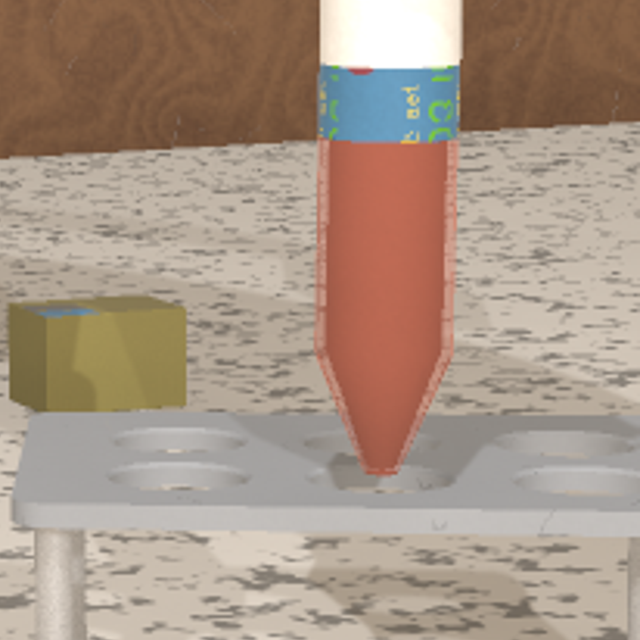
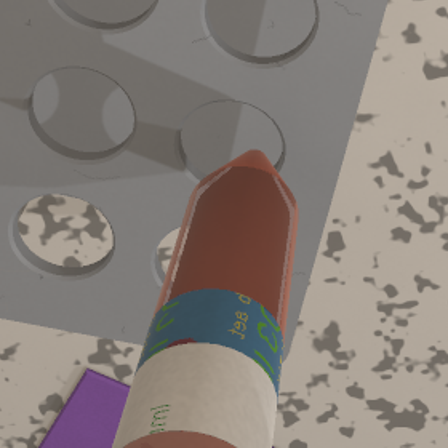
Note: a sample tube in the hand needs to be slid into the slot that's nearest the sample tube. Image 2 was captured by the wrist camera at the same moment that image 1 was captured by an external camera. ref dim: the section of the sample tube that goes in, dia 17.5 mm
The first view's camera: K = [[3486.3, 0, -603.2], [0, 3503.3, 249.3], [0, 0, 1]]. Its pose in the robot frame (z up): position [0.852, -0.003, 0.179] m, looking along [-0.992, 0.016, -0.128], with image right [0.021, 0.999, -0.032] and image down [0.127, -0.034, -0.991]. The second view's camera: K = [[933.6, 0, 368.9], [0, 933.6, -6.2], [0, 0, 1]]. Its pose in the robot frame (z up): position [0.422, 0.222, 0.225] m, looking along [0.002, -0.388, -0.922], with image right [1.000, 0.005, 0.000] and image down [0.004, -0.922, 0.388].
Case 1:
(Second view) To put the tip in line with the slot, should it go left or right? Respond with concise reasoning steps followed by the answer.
Tip at x=254, y=160, slot at x=229, y=148
Gap along the axis ≈ 1.7 mm
Pushed straight in, it lands at x=255, y=154
Its miss has a component of 26.5 px right
Scale that way ≈ 5.75 px/mm
Offset = 26.5 / 5.75 = 4.6 mm
=> Left
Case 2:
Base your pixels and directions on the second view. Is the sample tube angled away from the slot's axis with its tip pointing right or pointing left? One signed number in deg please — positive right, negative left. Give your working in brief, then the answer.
Tip at x=254, y=160
50 mm back along its center line: x=208, y=377
If it were straight, that would be at x=208, y=382
The difference has a component of 1.5 px left
At about 8.1 px/mm, that's 1.5 / 8.1 = 0.2 mm
Its back end leans asin(0.2 / 50) = 0° that way
=> 0
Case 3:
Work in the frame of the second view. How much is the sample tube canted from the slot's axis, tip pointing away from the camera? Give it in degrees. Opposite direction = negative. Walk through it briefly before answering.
If it were straight, the sample tube would be seen about 34° from end-on
It's seen about 33° from end-on
Its back end leans 34 - 33 = 1° toward the camera, so its tip points away from the camera
=> 1
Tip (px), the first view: x=380, y=472
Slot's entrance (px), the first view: x=379, y=478
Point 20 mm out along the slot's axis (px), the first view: x=380, y=328
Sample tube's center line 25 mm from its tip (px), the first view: x=384, y=283
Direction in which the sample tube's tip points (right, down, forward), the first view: [0.01, 0.99, 0.13]
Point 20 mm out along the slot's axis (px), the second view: x=212, y=218
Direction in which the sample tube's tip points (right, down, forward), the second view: [0.00, -0.37, 0.93]
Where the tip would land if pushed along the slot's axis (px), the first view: x=380, y=484
